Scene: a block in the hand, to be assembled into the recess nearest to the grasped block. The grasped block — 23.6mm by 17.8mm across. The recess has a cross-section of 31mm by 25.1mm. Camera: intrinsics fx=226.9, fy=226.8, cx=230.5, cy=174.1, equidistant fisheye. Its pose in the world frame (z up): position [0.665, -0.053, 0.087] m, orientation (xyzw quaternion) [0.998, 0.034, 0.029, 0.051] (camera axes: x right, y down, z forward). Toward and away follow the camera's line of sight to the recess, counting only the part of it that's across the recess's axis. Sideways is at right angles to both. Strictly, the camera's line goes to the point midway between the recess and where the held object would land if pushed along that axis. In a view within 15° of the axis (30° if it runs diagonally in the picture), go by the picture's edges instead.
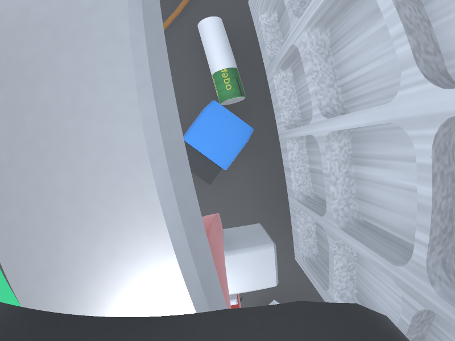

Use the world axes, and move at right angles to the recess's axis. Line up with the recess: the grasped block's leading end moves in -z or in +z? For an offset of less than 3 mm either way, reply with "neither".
+z
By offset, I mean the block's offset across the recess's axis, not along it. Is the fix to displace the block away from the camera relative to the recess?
No
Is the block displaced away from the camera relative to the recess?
Yes
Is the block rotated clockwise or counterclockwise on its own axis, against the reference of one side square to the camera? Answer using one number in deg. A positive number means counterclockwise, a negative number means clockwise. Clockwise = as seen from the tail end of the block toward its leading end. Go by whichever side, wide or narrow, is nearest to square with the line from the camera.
-27
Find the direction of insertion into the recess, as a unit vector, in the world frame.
[0.97, 0.25, 0.00]
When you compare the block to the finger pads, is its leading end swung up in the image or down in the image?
down
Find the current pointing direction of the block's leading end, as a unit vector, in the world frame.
[0.98, 0.20, -0.04]
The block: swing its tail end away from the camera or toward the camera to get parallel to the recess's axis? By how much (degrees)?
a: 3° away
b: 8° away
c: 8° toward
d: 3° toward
a
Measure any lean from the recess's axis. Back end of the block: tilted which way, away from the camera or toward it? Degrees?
Toward the camera, 3°
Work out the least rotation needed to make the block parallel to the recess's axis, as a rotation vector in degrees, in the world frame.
[1, -2, 3]
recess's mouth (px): [311, 247]
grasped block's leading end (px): [269, 252]
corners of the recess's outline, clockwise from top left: [295, 206], [328, 230], [329, 296], [300, 258]
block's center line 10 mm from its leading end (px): [243, 257]
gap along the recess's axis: 15 mm
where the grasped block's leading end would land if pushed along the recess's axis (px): [306, 243]
